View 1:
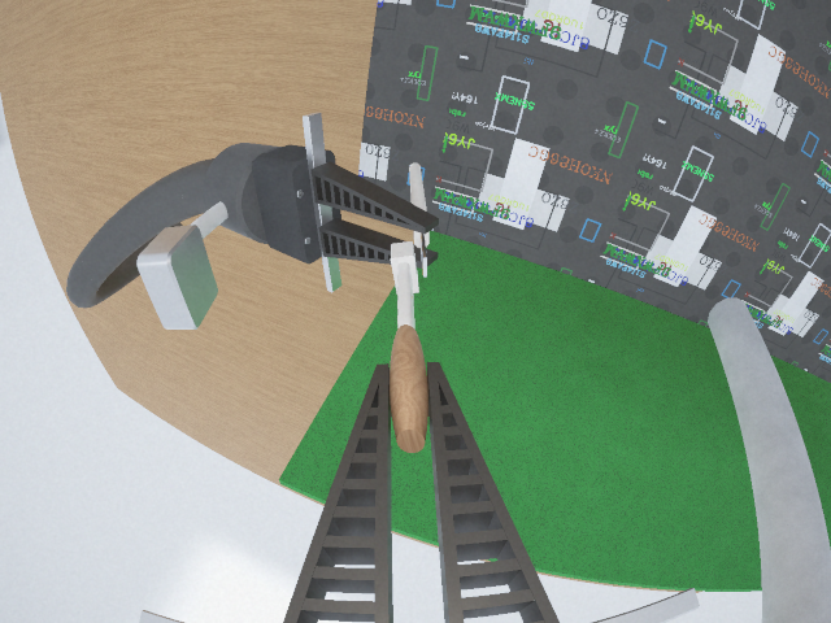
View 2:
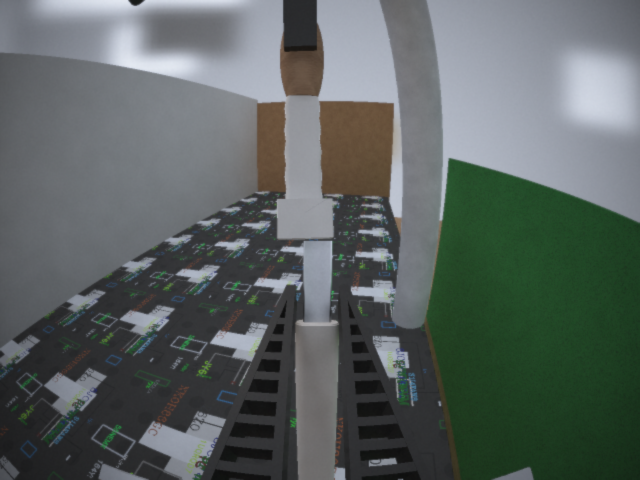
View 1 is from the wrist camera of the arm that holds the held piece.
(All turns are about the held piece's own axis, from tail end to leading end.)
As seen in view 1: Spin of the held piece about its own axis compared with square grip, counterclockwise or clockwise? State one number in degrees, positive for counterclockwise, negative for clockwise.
7
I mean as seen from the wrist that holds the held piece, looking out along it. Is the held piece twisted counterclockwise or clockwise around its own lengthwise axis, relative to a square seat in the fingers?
counterclockwise
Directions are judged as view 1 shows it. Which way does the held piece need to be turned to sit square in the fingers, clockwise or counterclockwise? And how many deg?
clockwise, 7 degrees
